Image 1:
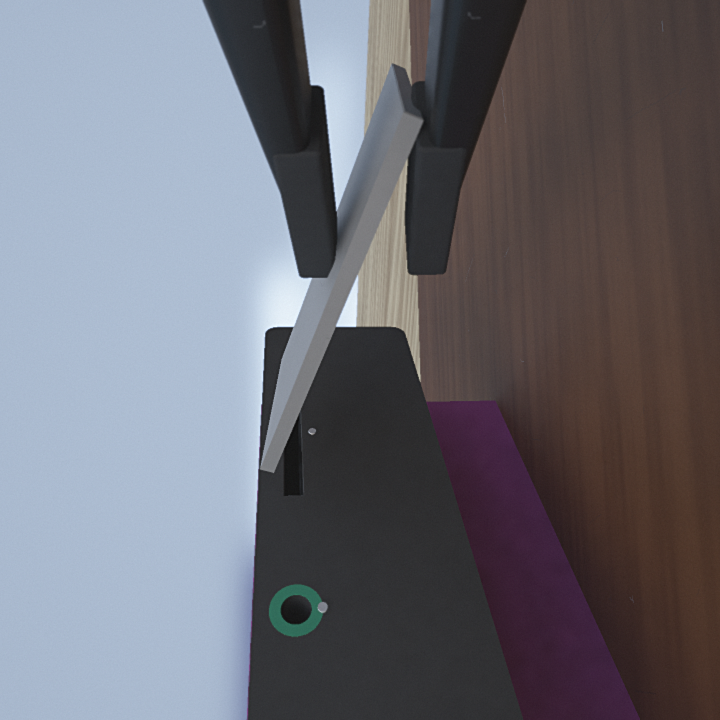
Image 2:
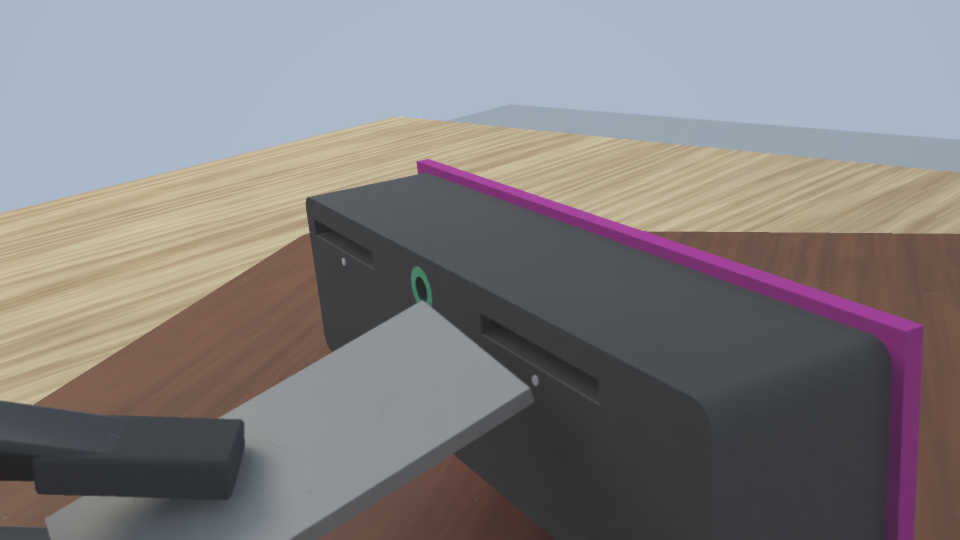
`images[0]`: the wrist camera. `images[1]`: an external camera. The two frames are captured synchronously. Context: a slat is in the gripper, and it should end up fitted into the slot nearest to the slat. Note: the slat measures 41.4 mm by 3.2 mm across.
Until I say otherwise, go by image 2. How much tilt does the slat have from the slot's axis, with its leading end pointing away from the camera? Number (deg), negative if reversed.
-9
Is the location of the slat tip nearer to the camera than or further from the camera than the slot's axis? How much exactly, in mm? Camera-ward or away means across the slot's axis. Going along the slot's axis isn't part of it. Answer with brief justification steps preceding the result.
Image 2: leading end at (474, 346), slot at (534, 355)
Image 1: leading end at (277, 410), slot at (292, 432)
Let g be the gap along the axis, d the offset away from image 2's camera, and s the offset downward in image 2
s ≈ -4.8 mm
In image 2 it looks 10.3 mm out along the axis: 0.89 g + 0.45 d + 0.01 s = 10.3
In image 1 it looks 5.6 mm out along the axis: 0.71 g - 0.63 d + 0.31 s = 5.6
Solving: g = 11.0 mm, d = 1.2 mm
Answer: Further, 1.2 mm
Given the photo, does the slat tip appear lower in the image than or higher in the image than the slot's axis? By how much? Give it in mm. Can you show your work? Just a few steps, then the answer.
Leading end at (474, 346), slot at (534, 355)
Gap along the axis ≈ 11.0 mm
Pushed straight in, it lands at (524, 332)
Its miss has a component of 24.9 px toward the top of the picture
Scale that way ≈ 5.22 px/mm
Offset = 24.9 / 5.22 = 4.8 mm
Answer: Higher, 4.8 mm
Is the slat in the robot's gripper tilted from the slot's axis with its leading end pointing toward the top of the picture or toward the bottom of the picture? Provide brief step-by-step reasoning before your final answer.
Leading end at (474, 346)
50 mm back along its center line: (237, 489)
If it were straight, that would be at (214, 422)
The difference has a component of 71.9 px toward the bottom of the picture
At about 5.87 px/mm, that's 71.9 / 5.87 = 12.2 mm
Its back end leans asin(12.2 / 50) = 14° that way, so its leading end points toward the top of the picture
Answer: Up
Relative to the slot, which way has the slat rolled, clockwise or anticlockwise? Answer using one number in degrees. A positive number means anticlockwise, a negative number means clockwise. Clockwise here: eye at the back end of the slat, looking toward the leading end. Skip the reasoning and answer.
-7
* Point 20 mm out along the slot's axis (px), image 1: (292, 375)
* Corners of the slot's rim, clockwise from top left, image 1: (284, 382), (299, 382), (303, 494), (284, 495)
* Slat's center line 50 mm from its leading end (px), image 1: (344, 240)
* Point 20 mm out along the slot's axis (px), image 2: (441, 383)
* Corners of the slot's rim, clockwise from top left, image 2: (480, 313), (597, 380), (598, 404), (482, 334)
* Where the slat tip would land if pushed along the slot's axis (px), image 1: (278, 440)
